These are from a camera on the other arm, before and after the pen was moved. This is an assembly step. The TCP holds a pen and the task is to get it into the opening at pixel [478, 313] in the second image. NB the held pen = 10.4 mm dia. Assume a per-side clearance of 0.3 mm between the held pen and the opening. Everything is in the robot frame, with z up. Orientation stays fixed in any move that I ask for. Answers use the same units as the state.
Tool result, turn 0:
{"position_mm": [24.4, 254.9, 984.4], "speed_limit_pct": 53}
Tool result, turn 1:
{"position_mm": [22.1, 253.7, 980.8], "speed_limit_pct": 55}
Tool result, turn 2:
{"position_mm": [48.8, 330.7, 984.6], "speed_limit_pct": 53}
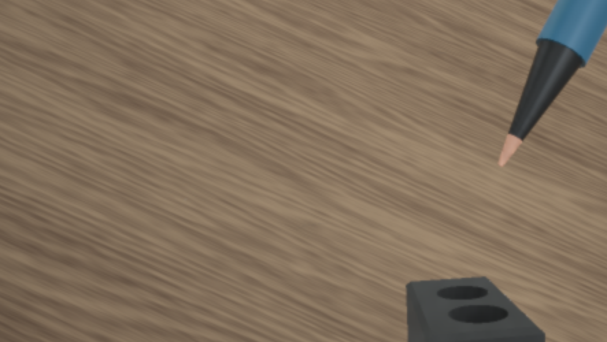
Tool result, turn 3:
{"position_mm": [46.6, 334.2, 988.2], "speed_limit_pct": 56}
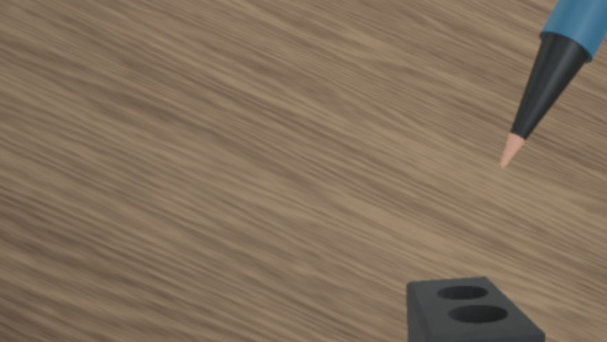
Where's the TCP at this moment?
[46.6, 334.2, 988.2]

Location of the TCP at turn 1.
[22.1, 253.7, 980.8]
